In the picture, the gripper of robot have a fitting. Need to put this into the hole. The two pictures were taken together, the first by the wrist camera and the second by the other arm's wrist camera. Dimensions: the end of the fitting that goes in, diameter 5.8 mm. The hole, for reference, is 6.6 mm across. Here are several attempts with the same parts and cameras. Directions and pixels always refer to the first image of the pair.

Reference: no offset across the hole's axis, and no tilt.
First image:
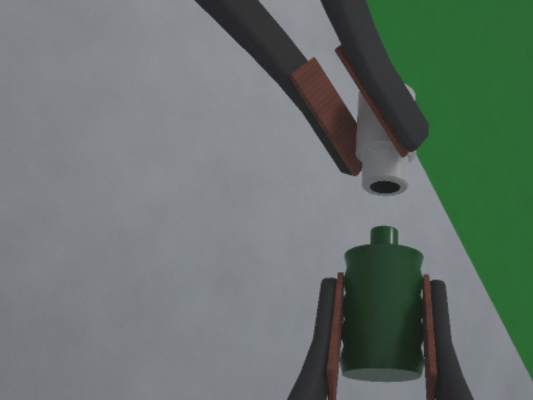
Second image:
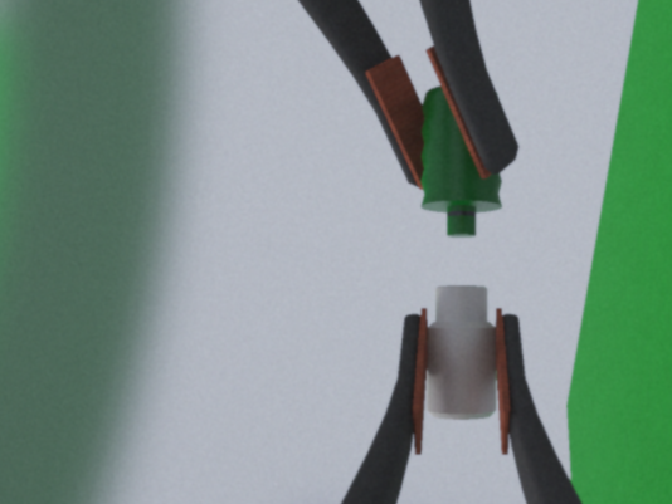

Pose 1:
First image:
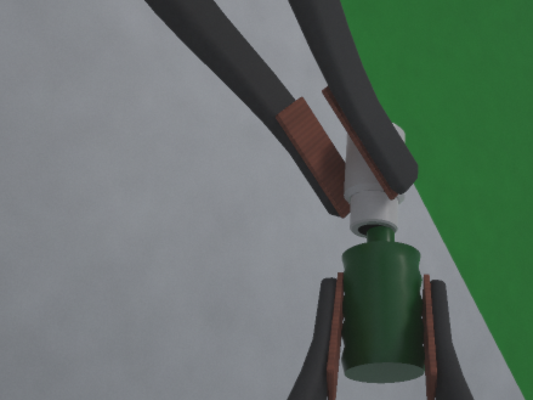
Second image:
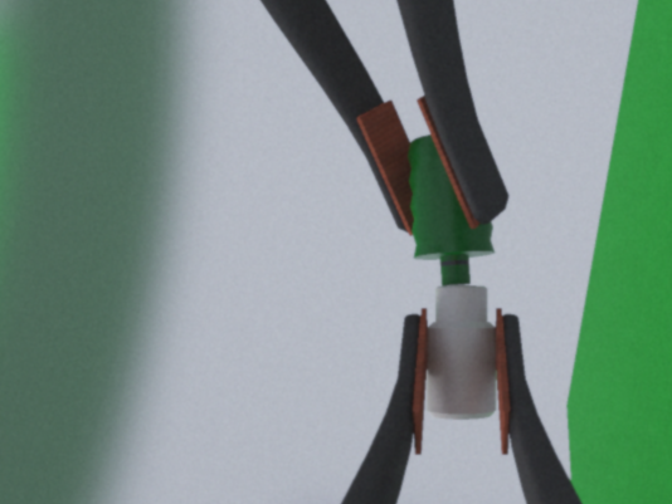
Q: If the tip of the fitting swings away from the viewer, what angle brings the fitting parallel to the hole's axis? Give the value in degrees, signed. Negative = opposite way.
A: -3

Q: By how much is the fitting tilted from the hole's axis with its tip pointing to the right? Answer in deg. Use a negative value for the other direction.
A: -2

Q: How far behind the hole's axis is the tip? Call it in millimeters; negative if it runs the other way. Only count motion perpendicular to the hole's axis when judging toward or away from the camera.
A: 0.0
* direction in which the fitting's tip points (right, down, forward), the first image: [-0.02, -0.85, 0.53]

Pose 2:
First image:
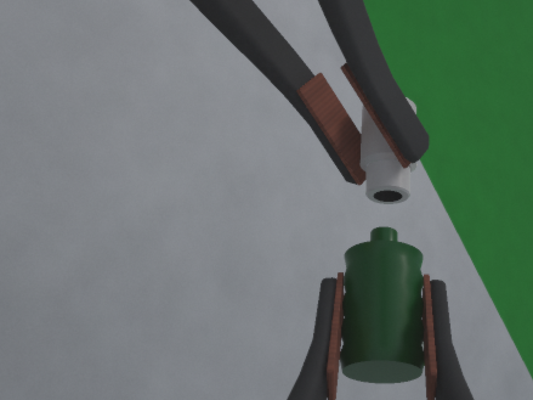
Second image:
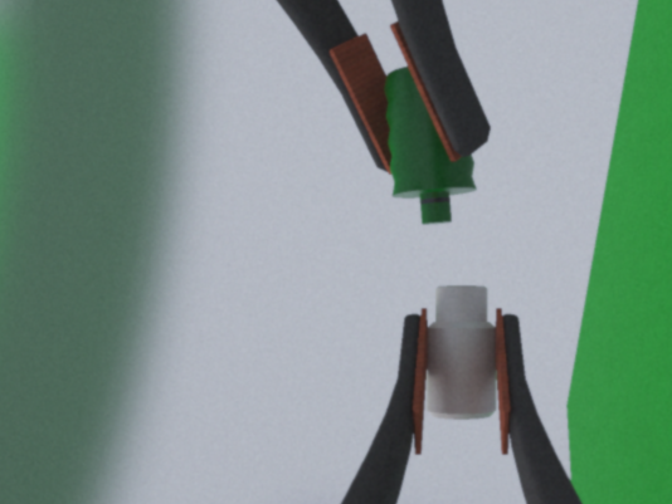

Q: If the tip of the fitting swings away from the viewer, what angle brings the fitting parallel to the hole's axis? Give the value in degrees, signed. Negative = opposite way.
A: -7

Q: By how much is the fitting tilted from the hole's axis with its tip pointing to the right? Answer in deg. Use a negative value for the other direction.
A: 0

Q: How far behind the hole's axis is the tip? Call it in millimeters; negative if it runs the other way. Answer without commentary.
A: -7.6
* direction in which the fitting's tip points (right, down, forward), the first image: [0.02, -0.83, 0.55]

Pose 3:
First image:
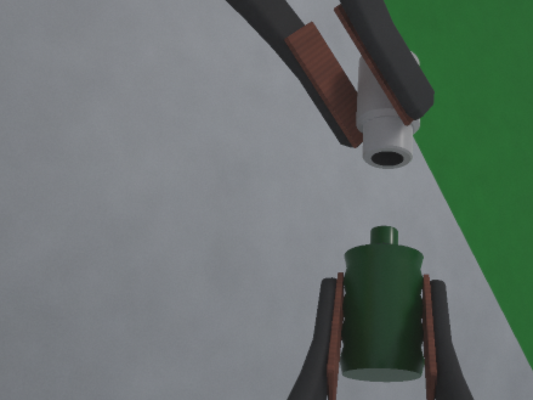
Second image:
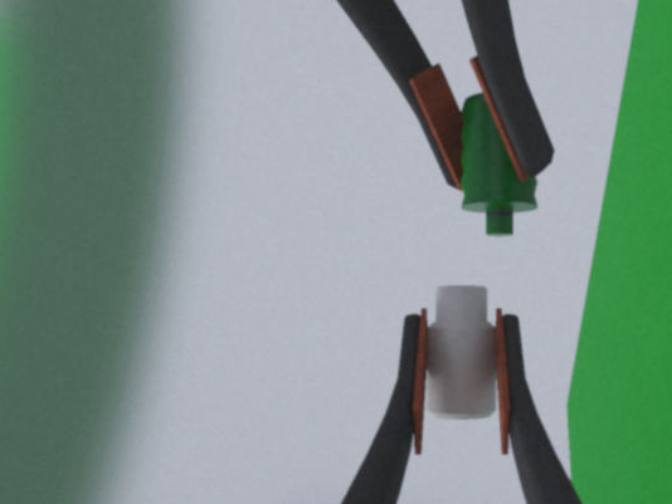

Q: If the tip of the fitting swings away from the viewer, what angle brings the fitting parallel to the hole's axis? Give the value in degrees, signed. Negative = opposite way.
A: 0

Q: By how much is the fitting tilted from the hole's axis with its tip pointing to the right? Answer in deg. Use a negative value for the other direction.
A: 0

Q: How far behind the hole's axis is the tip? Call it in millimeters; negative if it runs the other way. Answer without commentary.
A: 11.3
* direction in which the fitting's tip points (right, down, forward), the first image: [0.02, -0.89, 0.46]

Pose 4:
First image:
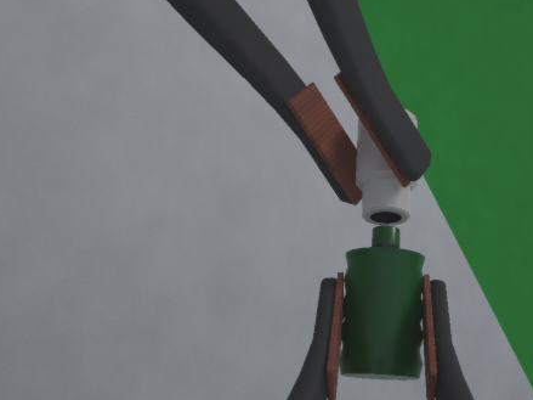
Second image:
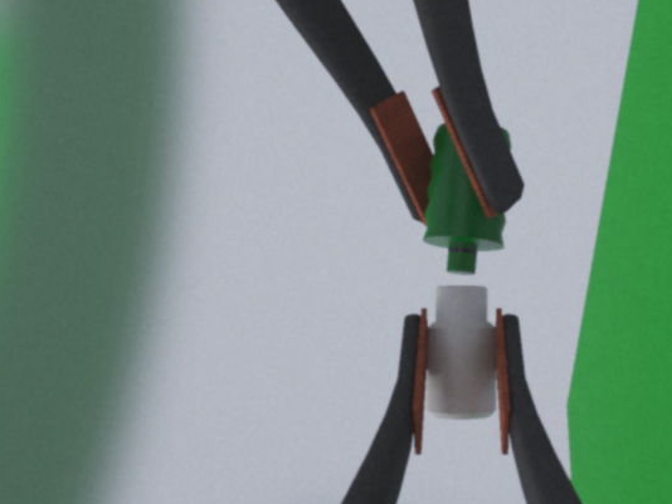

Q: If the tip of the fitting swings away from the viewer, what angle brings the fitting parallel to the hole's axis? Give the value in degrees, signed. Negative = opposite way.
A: 6

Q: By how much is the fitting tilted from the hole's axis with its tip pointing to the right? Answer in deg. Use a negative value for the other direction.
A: 2

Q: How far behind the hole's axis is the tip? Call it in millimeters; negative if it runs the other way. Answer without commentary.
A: -0.1
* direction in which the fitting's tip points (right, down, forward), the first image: [0.05, -0.93, 0.37]
